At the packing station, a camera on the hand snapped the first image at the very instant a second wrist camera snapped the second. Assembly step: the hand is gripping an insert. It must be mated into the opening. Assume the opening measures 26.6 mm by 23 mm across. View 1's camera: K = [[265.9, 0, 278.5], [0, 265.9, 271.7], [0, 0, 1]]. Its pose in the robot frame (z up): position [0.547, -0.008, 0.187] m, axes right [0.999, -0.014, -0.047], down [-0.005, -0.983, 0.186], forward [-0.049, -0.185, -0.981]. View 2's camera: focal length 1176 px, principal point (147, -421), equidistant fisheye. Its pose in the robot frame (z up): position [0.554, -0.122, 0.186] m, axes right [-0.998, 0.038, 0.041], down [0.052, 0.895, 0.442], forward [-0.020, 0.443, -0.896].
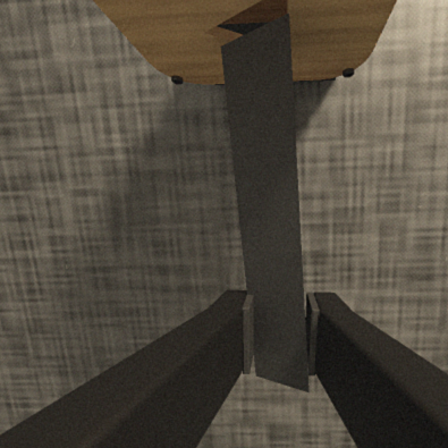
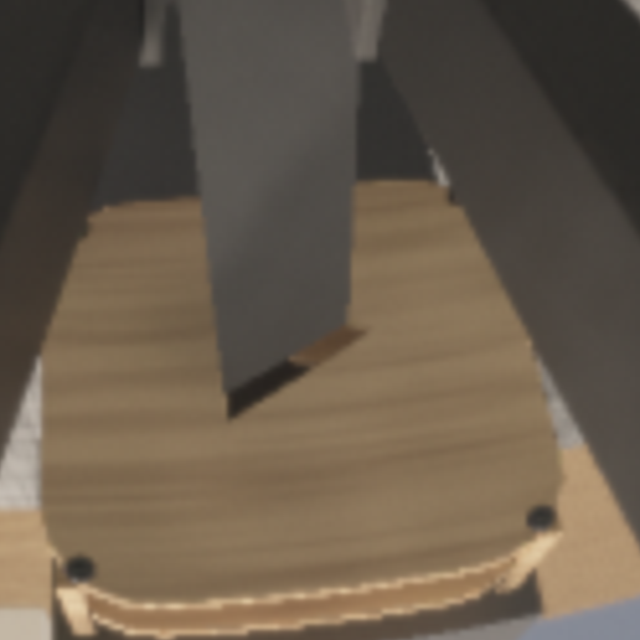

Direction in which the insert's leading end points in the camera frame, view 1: [-0.07, -0.97, -0.24]
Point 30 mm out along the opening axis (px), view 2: (282, 239)
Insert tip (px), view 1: (265, 42)
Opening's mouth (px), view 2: (273, 339)
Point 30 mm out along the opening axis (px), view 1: (262, 147)

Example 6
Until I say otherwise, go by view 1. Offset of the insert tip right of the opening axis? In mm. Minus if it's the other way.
+1.5

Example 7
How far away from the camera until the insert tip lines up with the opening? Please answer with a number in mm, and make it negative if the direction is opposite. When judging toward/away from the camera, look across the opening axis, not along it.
-0.3

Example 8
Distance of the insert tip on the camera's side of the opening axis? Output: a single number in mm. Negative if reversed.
-0.3
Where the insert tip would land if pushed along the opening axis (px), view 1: (265, 30)
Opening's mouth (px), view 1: (259, 30)
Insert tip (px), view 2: (263, 330)
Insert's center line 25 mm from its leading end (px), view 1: (272, 140)
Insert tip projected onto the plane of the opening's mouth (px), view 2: (262, 337)

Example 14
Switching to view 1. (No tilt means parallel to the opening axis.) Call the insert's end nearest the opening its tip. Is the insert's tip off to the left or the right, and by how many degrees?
The left, 3°

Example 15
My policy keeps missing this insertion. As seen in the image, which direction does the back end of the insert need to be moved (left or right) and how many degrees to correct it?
Left, 3 degrees

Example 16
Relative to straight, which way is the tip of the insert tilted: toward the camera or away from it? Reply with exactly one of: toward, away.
toward

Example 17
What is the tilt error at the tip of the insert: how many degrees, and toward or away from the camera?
3° toward the camera

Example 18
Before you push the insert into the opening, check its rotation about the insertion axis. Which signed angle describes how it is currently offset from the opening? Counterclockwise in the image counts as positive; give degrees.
-2°

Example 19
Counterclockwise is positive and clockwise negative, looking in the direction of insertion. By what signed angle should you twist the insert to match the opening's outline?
+2°

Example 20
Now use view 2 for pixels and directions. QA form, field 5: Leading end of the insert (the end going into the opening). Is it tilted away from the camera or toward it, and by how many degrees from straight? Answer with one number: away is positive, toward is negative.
-3°

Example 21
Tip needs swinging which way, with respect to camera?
Away from the camera.
